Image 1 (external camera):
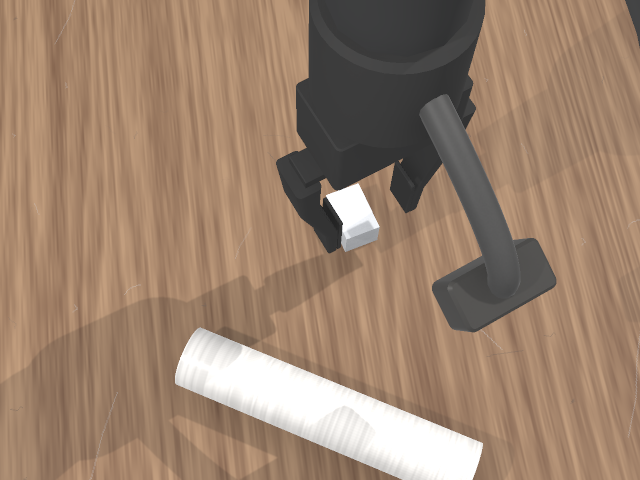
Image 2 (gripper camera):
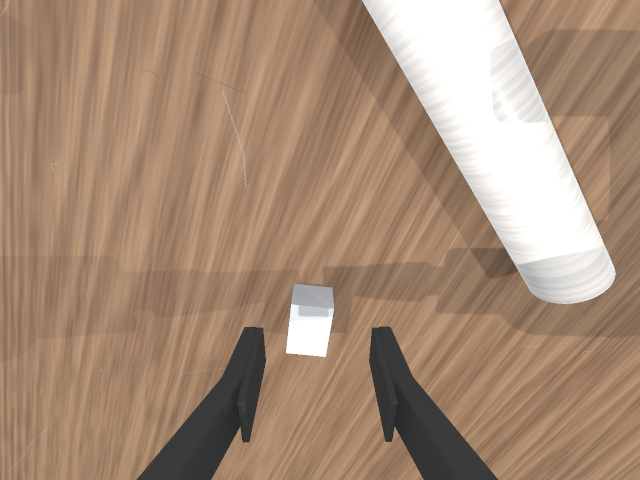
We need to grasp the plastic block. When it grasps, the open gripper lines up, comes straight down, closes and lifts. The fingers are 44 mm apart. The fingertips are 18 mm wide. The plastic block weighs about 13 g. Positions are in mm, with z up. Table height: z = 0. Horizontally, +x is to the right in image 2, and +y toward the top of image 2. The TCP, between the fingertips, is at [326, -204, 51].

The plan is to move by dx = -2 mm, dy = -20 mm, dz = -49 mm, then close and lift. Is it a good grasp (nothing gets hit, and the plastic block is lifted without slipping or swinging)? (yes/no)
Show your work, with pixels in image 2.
Open fingertips: [276, 311] and [350, 311]
Their height above the table: 2 mm
Way in: clear.
The fingers overlap it by 18 mm from their tips.
Width at the pads: 23 mm
Once gripped, the pads press on it head-on.
Weight: about 13 g
Center of mass: [309, 319], 0 mm horizontally from the middle of where it's gripped
The pads can hold that.
Answer: yes

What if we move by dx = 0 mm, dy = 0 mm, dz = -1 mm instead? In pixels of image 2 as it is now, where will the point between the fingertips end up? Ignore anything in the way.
[317, 342]

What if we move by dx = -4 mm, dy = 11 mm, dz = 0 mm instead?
[306, 323]

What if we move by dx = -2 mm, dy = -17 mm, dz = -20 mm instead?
[314, 342]

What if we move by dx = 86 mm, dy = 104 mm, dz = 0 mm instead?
[619, 58]

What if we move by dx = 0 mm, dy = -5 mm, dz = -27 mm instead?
[317, 314]

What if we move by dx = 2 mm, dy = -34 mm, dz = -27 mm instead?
[320, 357]

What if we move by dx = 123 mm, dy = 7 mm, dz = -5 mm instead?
[605, 321]
